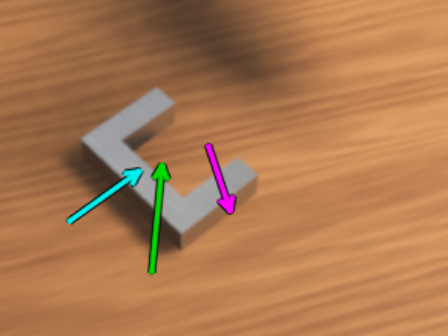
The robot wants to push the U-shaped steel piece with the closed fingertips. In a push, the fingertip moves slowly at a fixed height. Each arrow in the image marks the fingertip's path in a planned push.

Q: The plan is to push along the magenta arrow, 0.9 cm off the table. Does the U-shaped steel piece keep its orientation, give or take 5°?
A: No
